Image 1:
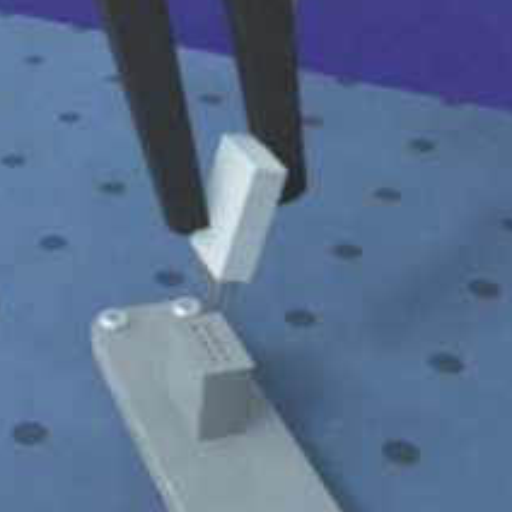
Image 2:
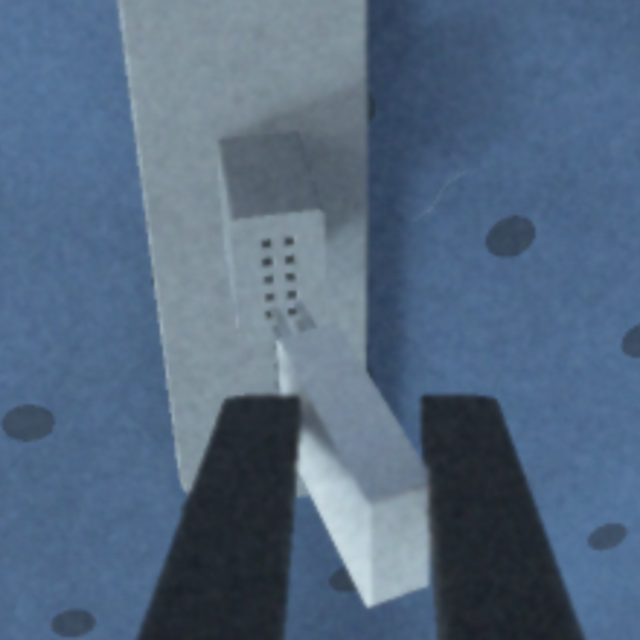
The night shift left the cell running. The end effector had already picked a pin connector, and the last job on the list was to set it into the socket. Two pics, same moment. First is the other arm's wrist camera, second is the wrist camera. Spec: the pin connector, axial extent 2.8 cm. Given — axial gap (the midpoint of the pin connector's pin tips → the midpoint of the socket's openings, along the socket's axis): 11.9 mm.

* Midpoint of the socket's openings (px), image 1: (211, 342)
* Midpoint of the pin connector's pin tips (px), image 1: (210, 290)
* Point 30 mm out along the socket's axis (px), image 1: (225, 207)
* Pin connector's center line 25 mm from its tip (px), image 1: (249, 169)
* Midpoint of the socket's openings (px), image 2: (280, 279)
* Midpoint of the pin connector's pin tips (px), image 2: (287, 344)
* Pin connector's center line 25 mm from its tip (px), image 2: (384, 518)
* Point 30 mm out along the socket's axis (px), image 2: (325, 479)
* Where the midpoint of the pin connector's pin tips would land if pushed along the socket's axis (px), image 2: (272, 274)
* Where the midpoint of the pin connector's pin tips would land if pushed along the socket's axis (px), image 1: (205, 340)
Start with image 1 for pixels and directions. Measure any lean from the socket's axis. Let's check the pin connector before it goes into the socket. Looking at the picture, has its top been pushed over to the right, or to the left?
Right
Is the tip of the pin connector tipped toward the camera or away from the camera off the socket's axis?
Toward
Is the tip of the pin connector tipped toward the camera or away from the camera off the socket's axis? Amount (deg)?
Toward, 5 degrees
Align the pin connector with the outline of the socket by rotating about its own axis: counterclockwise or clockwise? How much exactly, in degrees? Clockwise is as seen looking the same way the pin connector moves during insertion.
0 degrees
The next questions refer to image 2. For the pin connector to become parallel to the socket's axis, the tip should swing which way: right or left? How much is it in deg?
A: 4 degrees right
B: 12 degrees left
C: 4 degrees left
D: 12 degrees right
D
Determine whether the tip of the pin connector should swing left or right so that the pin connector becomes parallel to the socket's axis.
Right
